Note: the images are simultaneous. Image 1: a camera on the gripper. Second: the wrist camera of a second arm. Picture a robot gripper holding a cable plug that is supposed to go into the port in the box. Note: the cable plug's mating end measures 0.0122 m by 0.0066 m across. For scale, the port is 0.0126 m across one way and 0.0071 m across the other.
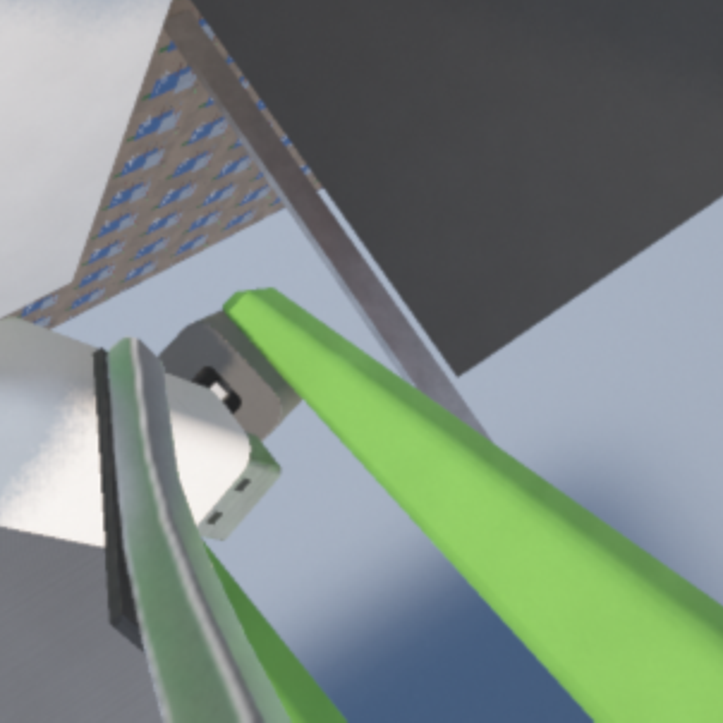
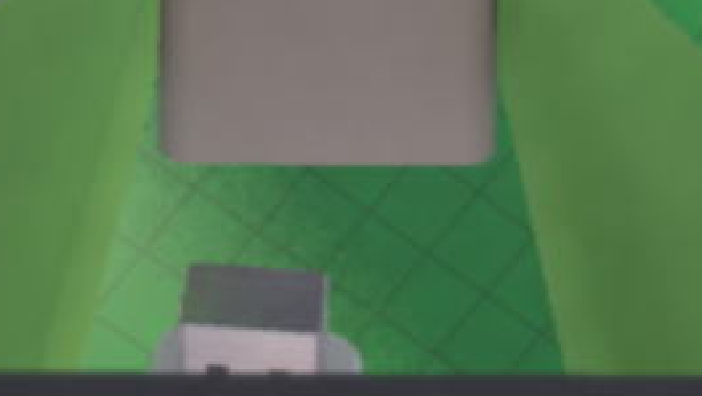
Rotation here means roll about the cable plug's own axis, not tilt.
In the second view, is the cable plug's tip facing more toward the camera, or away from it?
toward
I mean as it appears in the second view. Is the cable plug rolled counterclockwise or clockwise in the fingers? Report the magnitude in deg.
clockwise, 13°
